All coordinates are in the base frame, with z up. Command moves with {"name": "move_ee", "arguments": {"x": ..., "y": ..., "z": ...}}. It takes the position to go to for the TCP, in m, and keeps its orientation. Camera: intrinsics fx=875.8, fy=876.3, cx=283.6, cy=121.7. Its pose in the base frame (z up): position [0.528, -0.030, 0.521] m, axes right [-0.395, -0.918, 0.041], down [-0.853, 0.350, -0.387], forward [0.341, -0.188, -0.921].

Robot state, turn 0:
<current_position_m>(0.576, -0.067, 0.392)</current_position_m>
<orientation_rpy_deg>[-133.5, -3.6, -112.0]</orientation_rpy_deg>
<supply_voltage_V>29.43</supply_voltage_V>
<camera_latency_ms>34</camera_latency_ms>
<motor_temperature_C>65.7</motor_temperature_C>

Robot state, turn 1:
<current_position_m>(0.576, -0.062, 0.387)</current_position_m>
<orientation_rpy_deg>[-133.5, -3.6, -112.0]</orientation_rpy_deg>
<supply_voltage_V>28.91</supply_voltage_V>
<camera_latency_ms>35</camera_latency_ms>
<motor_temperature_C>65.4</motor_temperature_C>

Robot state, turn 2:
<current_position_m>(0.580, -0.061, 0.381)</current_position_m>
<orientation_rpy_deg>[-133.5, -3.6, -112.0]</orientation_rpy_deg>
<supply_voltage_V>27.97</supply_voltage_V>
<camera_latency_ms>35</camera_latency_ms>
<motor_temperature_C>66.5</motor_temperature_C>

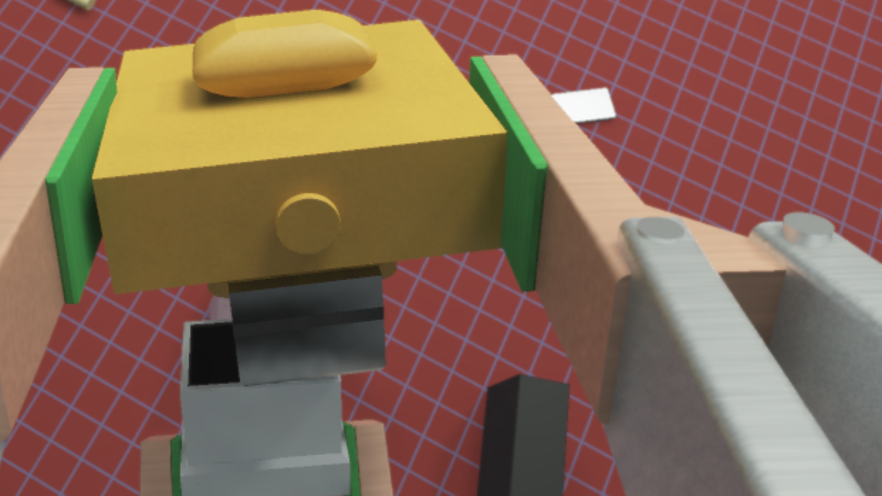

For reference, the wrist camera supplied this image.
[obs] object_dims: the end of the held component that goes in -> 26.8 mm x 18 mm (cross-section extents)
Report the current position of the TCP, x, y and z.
(0.580, -0.061, 0.381)
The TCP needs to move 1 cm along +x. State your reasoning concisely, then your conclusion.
Now at (0.580, -0.061, 0.381)
Move by (0.010, 0.000, 0.000)
x: 0.580 + 0.010 = 0.590
y: -0.061 + 0.000 = -0.061
z: 0.381 + 0.000 = 0.381
Final answer: {"name": "move_ee", "arguments": {"x": 0.590, "y": -0.061, "z": 0.381}}
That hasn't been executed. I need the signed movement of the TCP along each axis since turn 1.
(0.004, 0.001, -0.006)
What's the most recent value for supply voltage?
27.97 V
